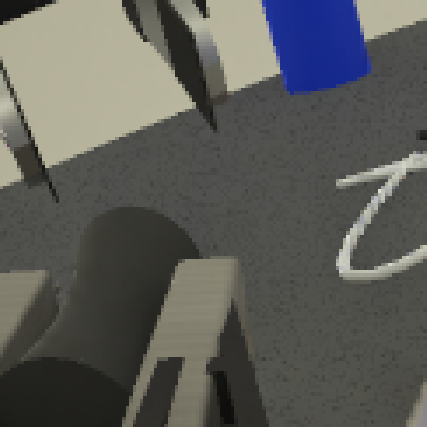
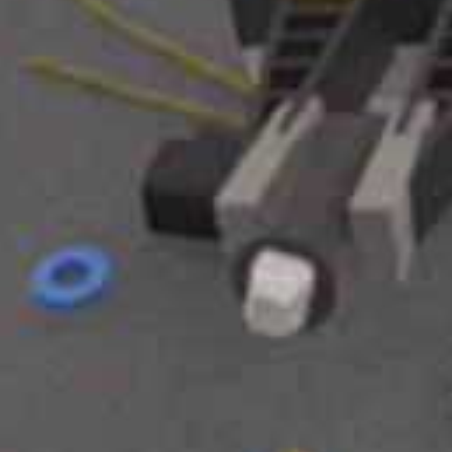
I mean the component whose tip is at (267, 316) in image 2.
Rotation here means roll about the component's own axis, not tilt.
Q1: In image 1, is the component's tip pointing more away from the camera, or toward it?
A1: away
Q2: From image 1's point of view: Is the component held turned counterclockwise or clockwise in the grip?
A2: counterclockwise
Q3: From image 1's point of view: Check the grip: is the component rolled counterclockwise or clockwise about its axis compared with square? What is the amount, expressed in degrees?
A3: counterclockwise, 19°
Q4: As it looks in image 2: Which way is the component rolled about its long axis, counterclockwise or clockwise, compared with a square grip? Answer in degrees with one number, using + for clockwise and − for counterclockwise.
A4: 19
